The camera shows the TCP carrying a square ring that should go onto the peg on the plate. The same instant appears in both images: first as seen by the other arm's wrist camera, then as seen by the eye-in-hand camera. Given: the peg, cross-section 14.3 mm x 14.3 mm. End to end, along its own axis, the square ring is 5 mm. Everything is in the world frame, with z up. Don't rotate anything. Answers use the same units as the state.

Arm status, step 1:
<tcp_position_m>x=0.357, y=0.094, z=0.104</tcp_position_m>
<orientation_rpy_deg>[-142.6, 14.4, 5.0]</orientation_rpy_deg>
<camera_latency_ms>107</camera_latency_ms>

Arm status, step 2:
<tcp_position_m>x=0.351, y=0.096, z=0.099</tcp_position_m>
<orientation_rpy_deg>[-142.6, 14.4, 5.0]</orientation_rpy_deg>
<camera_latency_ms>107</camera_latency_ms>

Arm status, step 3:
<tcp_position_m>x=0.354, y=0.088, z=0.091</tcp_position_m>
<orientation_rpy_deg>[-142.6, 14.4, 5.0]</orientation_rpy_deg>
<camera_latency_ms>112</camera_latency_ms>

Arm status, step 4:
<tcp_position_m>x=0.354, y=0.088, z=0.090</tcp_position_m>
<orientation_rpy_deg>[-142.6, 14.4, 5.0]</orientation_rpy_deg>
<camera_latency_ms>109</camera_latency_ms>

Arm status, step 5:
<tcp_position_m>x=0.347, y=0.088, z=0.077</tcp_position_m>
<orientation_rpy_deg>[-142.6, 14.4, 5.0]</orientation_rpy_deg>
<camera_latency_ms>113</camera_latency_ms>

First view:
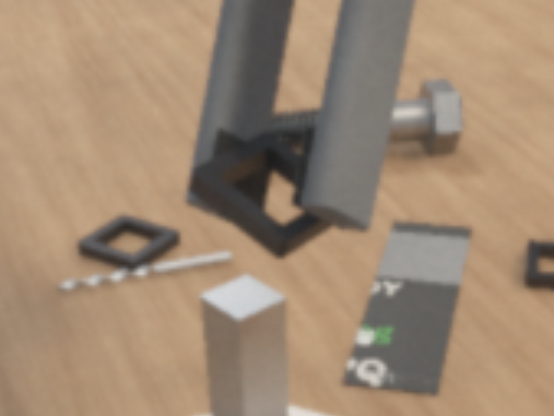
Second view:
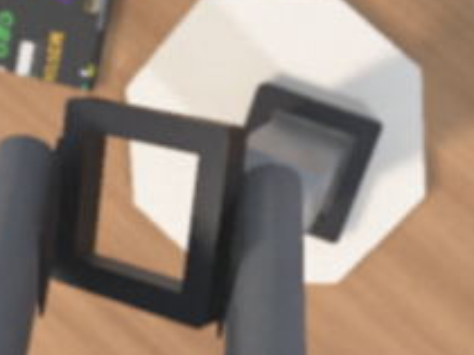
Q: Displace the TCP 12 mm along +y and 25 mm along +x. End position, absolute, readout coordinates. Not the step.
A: x=0.372, y=0.100, z=0.077

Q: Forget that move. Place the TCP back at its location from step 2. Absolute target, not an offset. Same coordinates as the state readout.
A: x=0.351, y=0.096, z=0.099
